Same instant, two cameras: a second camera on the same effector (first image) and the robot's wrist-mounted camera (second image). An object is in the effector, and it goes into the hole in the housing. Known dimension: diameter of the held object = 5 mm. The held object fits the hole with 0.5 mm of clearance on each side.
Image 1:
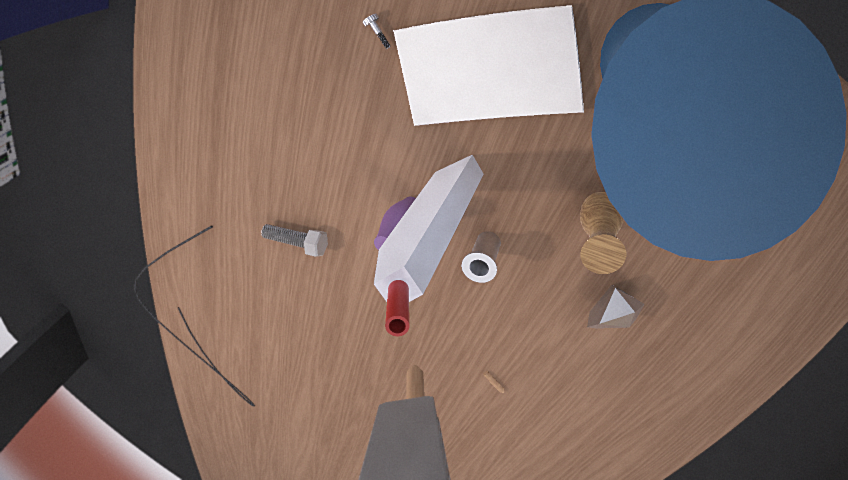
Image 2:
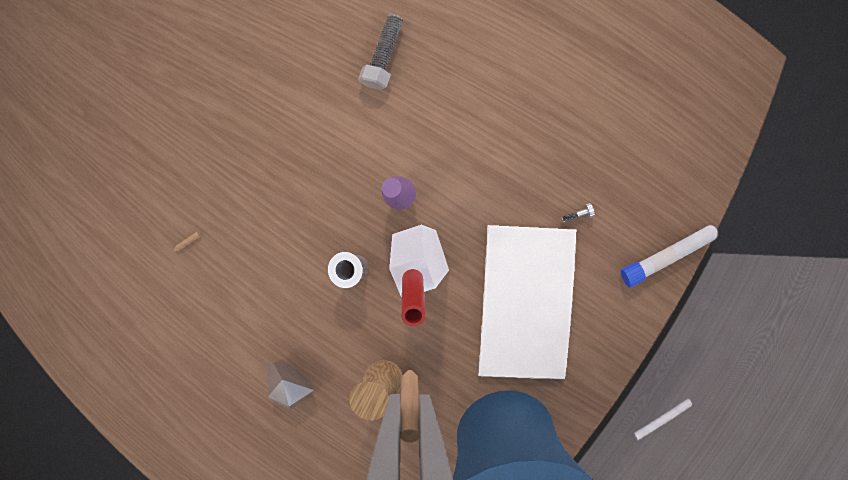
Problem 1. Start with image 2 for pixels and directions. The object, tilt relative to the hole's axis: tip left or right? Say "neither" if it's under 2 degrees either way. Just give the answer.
neither
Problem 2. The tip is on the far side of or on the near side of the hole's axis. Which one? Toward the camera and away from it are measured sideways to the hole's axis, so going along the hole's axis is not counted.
far side
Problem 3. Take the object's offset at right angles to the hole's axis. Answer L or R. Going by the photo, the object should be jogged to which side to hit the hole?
R
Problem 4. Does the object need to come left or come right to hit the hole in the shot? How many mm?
Right, 1.4 mm
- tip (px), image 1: (415, 367)
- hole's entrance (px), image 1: (397, 326)
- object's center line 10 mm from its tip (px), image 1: (415, 388)
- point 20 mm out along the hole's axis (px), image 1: (396, 359)
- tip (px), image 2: (409, 372)
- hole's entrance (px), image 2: (413, 316)
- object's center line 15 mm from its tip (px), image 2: (409, 405)
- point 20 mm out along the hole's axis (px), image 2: (414, 350)
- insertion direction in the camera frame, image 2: [-0.03, -0.37, 0.93]
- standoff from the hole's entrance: 24.1 mm
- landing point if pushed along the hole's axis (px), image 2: (409, 329)
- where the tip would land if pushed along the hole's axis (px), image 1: (413, 326)
